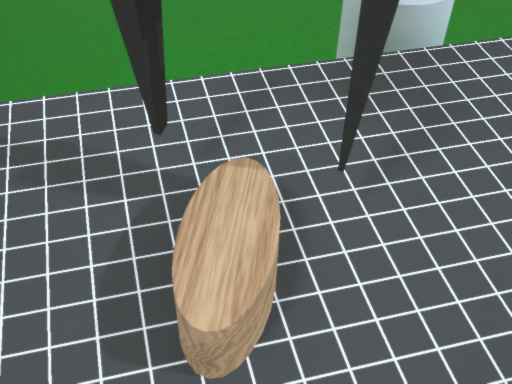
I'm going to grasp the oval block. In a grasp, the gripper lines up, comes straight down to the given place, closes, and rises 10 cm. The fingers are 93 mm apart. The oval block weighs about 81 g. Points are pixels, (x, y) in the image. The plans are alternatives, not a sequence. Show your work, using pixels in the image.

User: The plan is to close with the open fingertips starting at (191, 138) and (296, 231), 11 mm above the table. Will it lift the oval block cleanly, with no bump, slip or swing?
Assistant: Way in: clear.
The fingers overlap it by 26 mm from their tips.
They only catch its edge, so the first finger pushes it aside.
Answer: No.

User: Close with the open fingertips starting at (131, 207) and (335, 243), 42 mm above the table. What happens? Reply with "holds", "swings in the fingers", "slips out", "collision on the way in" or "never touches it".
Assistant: Way in: clear.
Between the pads: nothing. They close 5 mm short of it.
Answer: never touches it

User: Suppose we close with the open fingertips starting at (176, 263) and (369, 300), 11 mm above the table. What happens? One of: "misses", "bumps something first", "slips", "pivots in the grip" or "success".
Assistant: Way in: clear.
The fingers overlap it by 26 mm from their tips.
Width at the pads: 45 mm
Once gripped, the pads press on it head-on.
Weight: about 81 g
Center of mass: (228, 259), 3 mm horizontally from the middle of where it's gripped
The pads can hold that.
Answer: success
